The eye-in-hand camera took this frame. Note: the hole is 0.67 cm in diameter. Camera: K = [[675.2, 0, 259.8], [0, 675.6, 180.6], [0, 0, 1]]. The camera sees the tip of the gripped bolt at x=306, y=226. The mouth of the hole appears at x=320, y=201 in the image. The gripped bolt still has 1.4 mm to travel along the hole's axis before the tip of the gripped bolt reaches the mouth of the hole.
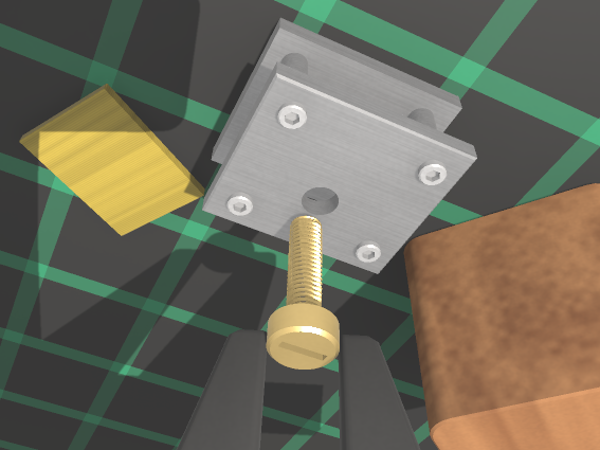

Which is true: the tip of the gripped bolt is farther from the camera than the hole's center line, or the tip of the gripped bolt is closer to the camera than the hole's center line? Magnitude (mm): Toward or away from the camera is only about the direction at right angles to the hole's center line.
4.8 mm farther
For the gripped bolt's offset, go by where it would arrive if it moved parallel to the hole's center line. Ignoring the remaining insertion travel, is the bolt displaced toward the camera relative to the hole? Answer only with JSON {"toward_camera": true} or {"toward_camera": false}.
{"toward_camera": false}
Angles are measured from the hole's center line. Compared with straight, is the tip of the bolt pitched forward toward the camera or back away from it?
The tip is pitched forward toward the camera.
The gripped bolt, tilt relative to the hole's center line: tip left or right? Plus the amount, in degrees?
1 deg right
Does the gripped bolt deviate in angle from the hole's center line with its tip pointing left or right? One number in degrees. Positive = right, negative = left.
1
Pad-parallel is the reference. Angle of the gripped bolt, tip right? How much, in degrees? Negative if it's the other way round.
0
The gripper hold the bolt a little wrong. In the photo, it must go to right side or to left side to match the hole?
Right side
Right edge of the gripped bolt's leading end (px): x=321, y=226
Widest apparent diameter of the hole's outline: 37 px
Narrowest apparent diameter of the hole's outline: 28 px
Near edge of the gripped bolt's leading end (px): x=305, y=214
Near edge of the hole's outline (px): x=320, y=187
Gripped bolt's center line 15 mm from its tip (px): x=304, y=290
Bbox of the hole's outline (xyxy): [301, 187, 338, 214]
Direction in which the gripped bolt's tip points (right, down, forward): [0.07, -0.67, 0.74]
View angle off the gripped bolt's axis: 46 deg
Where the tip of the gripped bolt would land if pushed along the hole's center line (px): x=306, y=220
